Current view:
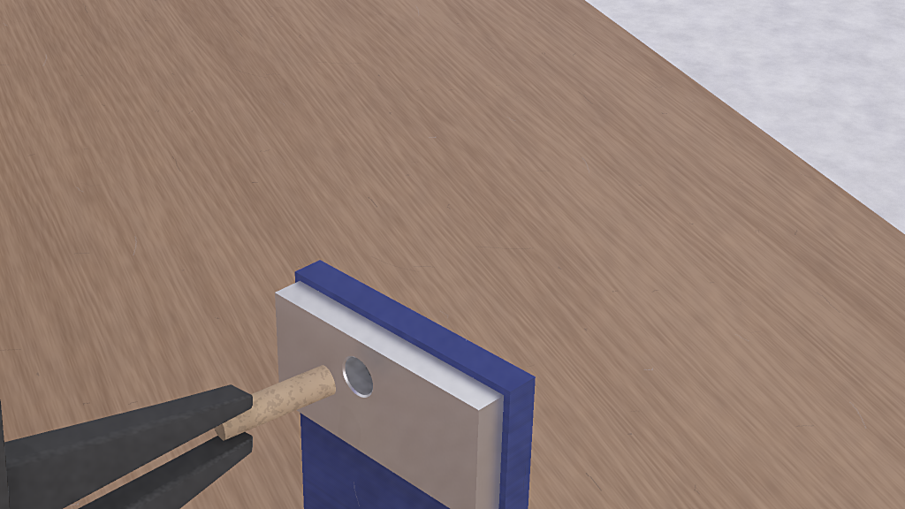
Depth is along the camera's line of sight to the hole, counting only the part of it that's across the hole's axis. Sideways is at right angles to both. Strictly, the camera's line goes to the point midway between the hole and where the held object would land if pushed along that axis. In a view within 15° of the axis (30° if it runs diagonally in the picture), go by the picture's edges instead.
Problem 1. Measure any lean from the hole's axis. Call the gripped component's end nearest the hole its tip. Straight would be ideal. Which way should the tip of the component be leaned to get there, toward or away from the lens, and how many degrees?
Away from the lens, 12°
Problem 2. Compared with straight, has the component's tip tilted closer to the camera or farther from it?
Closer to the camera.
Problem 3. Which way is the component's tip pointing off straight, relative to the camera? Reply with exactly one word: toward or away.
toward
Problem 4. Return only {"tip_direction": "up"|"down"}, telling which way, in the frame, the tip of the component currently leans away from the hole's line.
{"tip_direction": "down"}
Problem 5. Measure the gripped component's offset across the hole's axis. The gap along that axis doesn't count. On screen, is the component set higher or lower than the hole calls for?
higher
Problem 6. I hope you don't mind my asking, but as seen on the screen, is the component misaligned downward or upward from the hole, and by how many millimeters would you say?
Upward, 3 mm
